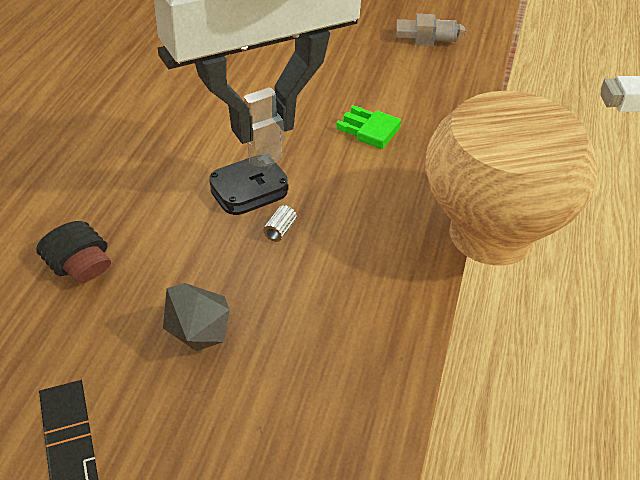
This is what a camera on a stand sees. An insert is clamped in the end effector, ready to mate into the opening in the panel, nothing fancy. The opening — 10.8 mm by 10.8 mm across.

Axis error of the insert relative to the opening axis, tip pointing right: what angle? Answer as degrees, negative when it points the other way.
2.8
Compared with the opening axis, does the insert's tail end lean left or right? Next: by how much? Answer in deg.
2.8 degrees left
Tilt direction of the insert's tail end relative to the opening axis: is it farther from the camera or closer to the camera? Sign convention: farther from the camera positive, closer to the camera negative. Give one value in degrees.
-1.3
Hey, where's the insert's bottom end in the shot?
(266, 166)
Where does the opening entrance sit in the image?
(258, 179)
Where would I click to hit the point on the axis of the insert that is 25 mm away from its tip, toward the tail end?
(264, 139)
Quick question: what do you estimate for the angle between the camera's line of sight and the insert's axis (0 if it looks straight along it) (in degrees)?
48.3
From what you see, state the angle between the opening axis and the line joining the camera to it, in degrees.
48.6
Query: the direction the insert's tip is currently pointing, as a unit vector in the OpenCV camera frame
[0.02, 0.68, 0.74]
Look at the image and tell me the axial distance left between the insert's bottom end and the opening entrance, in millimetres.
11.0
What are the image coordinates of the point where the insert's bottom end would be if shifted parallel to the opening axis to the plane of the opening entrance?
(267, 178)
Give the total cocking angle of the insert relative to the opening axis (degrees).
3.1
